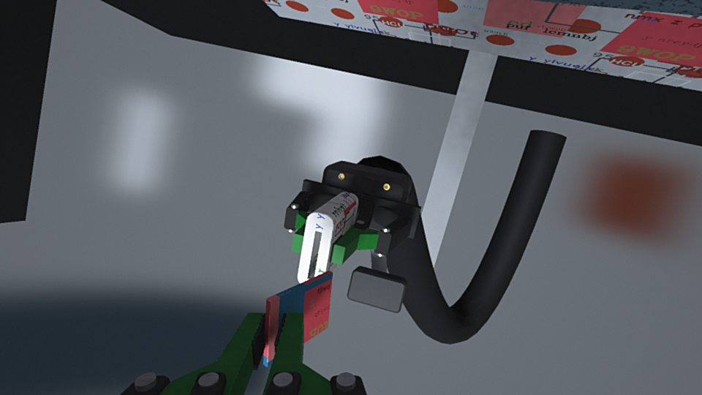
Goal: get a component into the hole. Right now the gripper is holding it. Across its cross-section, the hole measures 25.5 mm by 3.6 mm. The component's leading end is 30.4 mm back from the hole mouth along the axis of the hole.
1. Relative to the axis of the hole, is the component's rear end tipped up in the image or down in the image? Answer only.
Up
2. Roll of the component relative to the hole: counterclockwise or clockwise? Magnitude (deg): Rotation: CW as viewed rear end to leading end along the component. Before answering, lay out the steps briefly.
Across its leading end, its midline runs from (326, 326) to (331, 271)
Matched to the hole, that would run from (324, 325) to (333, 272)
So it's rolled about 6° counterclockwise
So: 6° counterclockwise
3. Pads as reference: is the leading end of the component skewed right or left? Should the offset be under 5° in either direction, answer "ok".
Right
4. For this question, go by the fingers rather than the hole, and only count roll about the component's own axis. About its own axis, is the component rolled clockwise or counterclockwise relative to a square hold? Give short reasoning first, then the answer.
Across its leading end, its midline runs from (326, 326) to (331, 271)
Square in the fingers, that would run from (328, 327) to (328, 270)
So it's rolled about 6° clockwise
So: Clockwise
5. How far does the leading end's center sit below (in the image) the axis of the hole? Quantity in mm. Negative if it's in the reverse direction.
5.2
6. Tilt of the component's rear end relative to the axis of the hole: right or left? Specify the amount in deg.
21° left
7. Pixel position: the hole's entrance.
(314, 256)
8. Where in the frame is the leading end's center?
(328, 299)
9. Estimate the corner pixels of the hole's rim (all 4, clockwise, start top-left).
(315, 230), (322, 232), (313, 280), (307, 278)
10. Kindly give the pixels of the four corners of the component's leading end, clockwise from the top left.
(329, 270), (333, 271), (328, 327), (324, 325)
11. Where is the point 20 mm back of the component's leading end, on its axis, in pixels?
(292, 319)
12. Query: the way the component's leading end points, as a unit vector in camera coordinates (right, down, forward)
[0.58, -0.12, 0.81]
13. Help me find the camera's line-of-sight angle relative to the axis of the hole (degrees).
29
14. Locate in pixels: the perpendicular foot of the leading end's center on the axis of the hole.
(289, 282)
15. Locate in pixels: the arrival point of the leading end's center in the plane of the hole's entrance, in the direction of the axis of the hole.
(347, 269)
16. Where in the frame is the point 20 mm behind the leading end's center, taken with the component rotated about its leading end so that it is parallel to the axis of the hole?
(311, 326)
